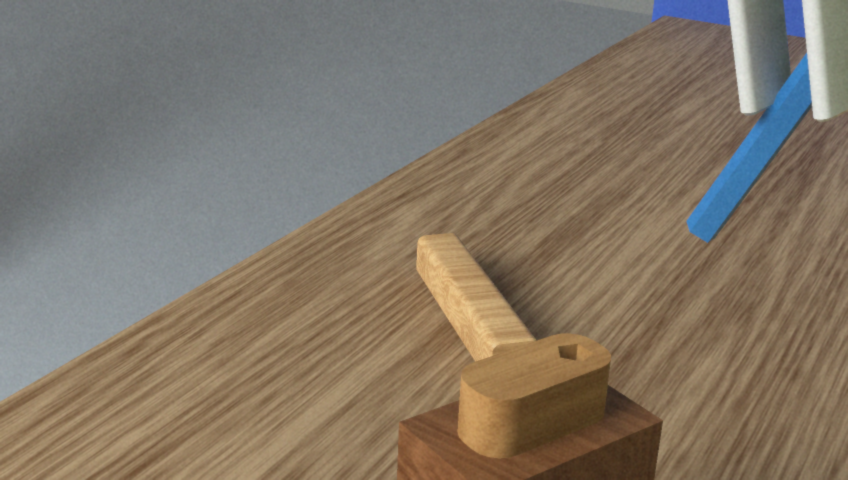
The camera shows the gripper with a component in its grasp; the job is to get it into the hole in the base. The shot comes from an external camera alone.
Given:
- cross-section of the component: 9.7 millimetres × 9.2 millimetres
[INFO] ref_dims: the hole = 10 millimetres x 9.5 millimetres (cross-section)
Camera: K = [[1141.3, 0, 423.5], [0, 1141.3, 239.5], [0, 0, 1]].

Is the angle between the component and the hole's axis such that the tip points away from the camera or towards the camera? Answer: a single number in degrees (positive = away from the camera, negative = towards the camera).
3

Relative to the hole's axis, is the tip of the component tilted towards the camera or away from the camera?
away

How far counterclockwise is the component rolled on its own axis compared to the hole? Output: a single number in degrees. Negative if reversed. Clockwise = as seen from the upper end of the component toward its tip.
1

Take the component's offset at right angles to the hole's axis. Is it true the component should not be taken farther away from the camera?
Yes

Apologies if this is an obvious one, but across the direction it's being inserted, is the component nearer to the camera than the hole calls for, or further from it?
further

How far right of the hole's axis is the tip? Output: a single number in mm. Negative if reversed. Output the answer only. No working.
30.5

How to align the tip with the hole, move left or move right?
left

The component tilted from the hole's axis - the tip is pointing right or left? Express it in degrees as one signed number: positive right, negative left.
-24

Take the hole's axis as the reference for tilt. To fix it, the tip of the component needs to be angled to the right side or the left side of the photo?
It needs to be angled to the right side.
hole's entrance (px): (574, 352)
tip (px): (700, 231)
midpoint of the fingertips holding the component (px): (803, 108)
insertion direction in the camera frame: [-0.04, 0.91, 0.42]
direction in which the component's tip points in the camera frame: [-0.43, 0.75, 0.50]
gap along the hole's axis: 27.2 mm
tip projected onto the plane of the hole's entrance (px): (687, 314)
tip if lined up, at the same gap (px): (583, 265)
